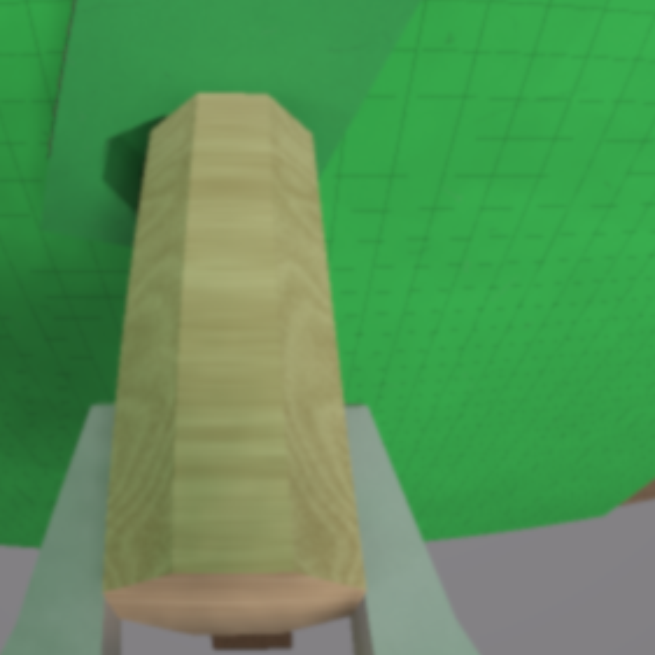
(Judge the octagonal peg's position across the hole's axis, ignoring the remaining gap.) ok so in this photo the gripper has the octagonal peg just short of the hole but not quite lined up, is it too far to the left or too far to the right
too far to the right

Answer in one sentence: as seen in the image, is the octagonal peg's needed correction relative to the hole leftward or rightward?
Its needed correction is leftward.

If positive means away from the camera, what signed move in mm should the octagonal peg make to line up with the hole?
+9.2 mm

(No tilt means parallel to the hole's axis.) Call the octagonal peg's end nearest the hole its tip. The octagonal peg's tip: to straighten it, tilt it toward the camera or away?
Toward, by 6.7°.

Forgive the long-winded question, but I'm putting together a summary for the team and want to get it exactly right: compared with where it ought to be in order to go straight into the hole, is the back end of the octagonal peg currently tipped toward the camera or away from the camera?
Toward

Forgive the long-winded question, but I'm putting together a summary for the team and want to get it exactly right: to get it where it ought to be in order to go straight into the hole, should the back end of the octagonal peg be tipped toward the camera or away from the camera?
Away
